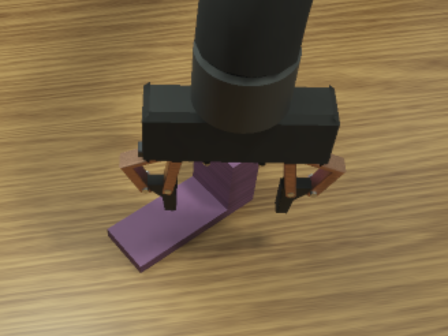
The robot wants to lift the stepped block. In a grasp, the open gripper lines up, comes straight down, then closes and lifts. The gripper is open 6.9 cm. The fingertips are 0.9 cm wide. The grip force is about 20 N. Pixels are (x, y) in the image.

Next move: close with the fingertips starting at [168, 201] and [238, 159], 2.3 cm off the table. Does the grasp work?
Yes.
